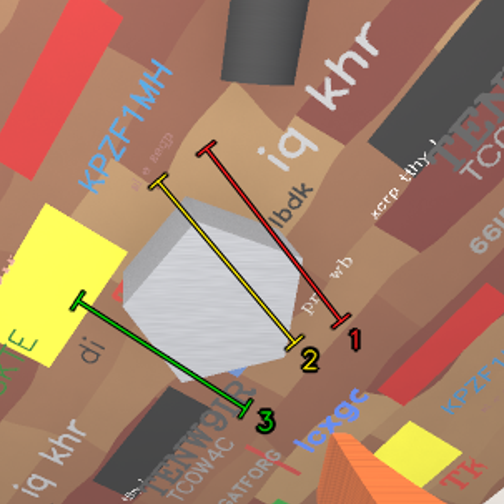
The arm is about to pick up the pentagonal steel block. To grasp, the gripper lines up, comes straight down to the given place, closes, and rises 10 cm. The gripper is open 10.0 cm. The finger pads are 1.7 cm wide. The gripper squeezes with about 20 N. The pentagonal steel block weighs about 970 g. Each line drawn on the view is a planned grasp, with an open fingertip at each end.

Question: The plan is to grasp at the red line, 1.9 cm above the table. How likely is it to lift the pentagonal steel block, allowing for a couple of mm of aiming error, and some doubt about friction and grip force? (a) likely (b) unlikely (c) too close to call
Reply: b
